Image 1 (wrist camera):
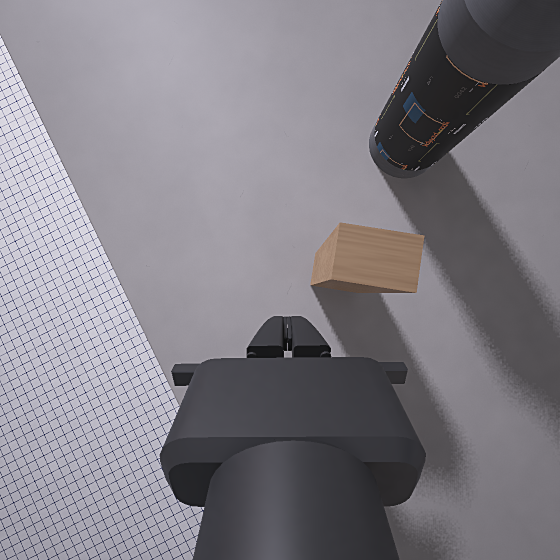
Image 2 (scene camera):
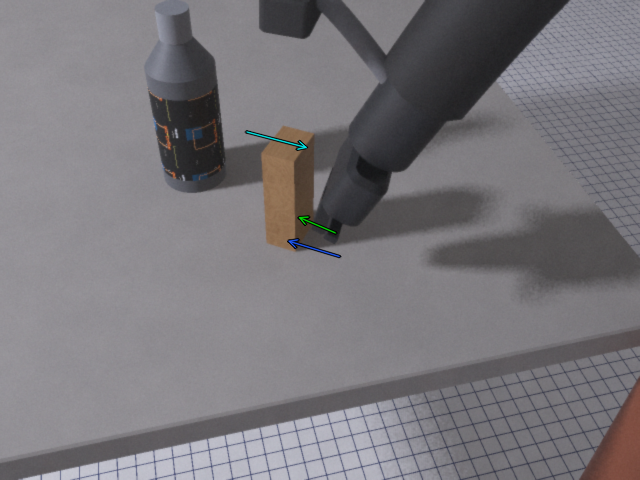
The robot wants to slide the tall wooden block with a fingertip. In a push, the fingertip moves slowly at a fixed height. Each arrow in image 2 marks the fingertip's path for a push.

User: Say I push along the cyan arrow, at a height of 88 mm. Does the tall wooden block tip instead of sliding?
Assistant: Yes
